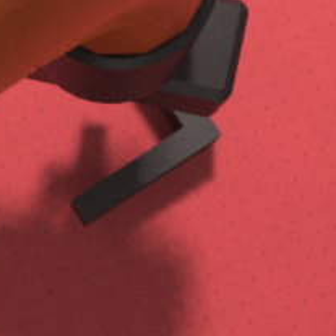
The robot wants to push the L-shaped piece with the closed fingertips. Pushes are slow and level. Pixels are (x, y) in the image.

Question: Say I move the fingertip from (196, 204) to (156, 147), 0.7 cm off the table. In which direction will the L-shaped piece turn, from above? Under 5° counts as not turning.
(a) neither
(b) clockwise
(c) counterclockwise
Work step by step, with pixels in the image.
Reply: In the image, it goes mostly up.
The center of mass is at (152, 140).
The push's line passes through the center of mass.
Pushing up, through the center of mass, slides it with almost no turn.
Answer: a
